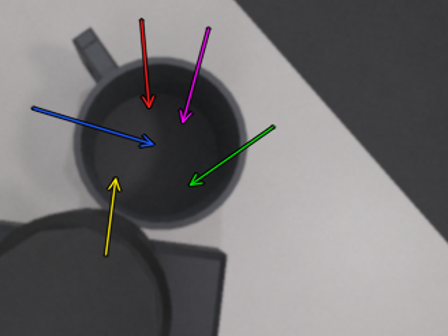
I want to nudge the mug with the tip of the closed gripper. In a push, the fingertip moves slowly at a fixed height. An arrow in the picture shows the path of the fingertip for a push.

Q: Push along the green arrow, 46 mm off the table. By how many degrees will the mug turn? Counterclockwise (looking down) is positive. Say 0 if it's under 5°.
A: -40
